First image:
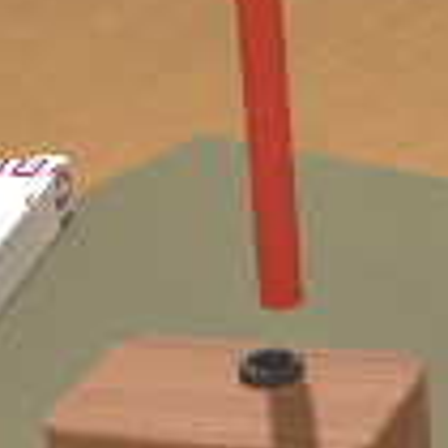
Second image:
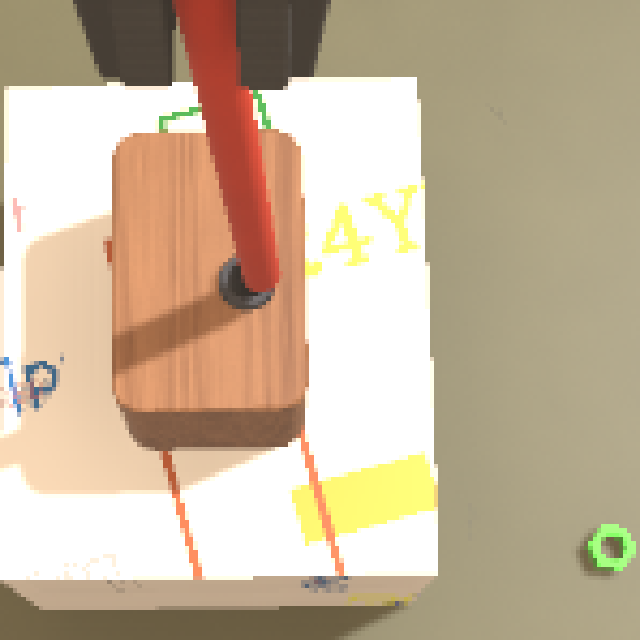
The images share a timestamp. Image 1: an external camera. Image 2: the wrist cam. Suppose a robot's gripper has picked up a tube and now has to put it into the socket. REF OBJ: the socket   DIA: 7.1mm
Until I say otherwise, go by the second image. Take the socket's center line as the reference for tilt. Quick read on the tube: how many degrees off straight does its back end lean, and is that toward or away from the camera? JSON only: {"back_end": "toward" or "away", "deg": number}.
{"back_end": "toward", "deg": 2}
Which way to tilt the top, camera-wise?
Away from the camera.
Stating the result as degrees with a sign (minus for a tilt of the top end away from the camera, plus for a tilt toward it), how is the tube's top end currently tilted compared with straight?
+2°
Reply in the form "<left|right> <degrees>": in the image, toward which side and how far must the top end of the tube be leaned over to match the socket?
right 3
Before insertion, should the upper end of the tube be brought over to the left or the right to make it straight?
right
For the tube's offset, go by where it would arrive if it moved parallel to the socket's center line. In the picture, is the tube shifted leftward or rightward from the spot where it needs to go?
It's shifted rightward.
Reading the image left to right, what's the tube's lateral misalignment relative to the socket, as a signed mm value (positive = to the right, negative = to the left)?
+3 mm
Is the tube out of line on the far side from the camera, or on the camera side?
On the camera side, 2 mm.
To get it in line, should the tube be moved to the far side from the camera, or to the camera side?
To the far side from the camera, 2 mm.
